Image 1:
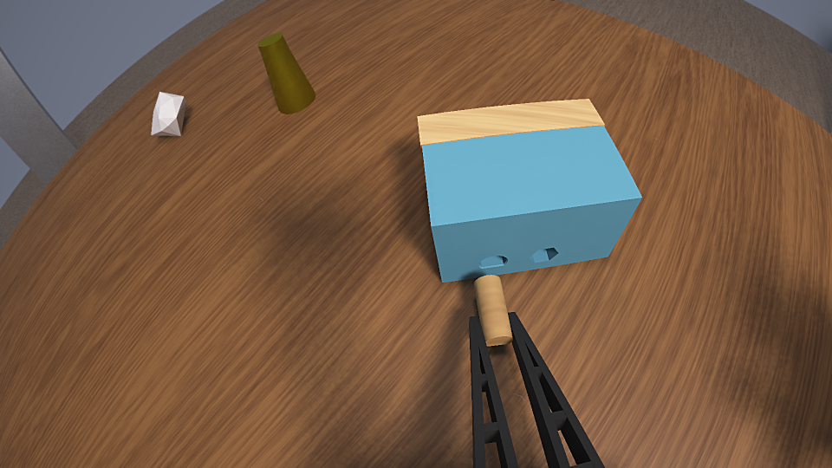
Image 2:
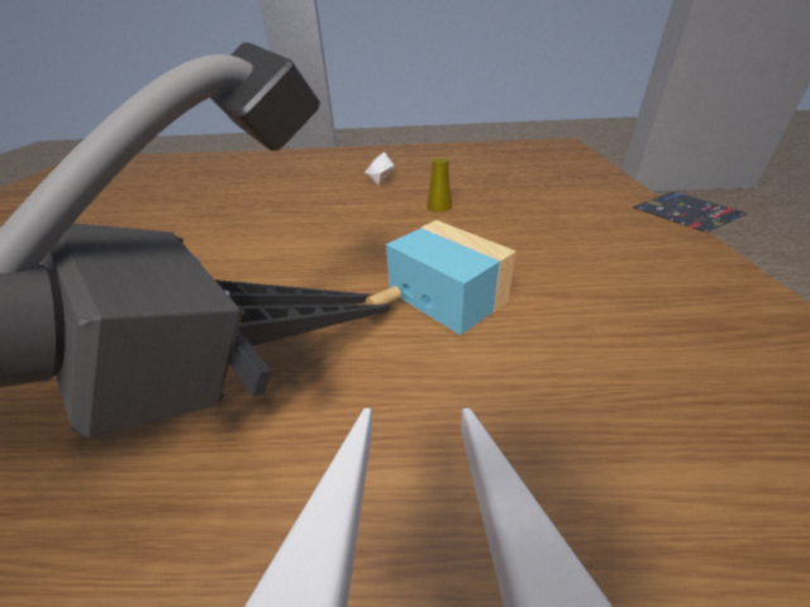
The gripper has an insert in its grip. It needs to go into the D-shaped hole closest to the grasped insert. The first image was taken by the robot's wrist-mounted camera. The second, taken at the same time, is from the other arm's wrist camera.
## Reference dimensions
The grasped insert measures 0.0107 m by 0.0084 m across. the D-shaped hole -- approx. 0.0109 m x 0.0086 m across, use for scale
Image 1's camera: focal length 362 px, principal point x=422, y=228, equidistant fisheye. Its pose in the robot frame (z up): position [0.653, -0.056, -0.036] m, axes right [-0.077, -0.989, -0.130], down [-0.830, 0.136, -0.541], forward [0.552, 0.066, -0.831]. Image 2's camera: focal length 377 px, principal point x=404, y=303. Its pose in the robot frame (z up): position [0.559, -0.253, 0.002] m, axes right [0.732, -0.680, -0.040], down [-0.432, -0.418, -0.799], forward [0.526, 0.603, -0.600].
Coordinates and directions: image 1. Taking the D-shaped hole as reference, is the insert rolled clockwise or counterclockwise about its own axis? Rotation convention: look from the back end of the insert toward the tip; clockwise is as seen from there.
Clockwise
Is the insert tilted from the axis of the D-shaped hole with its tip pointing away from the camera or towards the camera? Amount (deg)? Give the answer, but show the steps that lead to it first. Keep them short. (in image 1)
If it were straight, the insert would be seen about 66° from end-on
It's seen about 60° from end-on
Its back end leans 66 - 60 = 6° towards the camera, so its tip points away from the camera
Answer: Away, 6 deg
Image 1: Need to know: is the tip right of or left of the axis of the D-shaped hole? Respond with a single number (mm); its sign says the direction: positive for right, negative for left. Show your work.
Tip at x=487, y=282, D-shaped hole at x=493, y=263
Gap along the axis ≈ 8.0 mm
Pushed straight in, it lands at x=483, y=264
Its miss has a component of 9.4 px left
Scale that way ≈ 2.48 px/mm
Offset = 9.4 / 2.48 = 3.8 mm
Answer: -3.8
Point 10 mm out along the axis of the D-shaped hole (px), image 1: x=497, y=285
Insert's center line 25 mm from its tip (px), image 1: x=498, y=341
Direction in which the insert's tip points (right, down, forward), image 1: [-0.07, -0.77, 0.64]
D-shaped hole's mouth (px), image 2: x=407, y=290
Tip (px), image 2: x=396, y=292
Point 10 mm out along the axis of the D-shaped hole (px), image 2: x=397, y=296
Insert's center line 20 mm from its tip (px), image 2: x=376, y=301
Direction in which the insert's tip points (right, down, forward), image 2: [0.73, -0.35, 0.59]
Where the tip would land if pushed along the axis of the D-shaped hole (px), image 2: x=403, y=288
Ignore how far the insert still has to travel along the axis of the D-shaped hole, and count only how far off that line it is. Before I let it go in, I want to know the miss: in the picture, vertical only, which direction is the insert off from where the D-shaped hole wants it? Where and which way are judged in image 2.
Up
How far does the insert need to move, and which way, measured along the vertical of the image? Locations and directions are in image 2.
2.7 mm toward the bottom
